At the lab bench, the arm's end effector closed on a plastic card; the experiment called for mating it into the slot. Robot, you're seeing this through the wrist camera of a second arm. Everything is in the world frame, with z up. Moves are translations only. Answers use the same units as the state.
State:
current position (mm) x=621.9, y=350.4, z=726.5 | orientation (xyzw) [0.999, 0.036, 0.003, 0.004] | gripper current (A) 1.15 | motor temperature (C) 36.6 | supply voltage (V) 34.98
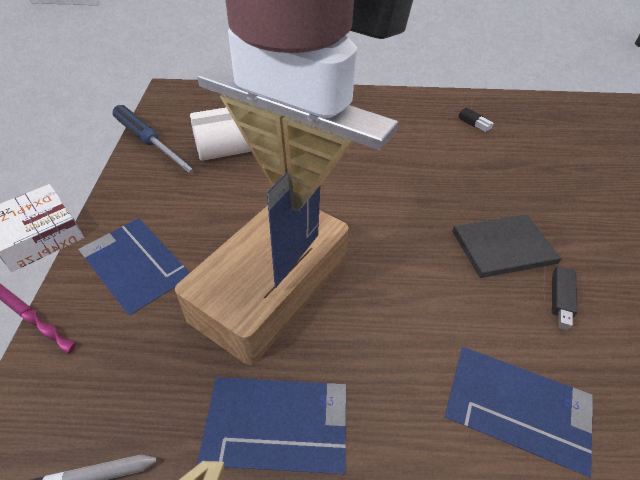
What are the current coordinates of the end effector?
x=621.9, y=350.4, z=726.5
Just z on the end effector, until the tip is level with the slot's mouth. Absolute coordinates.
x=621.9, y=350.4, z=718.4
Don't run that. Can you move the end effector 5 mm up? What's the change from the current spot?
x=0.0, y=0.0, z=5.0
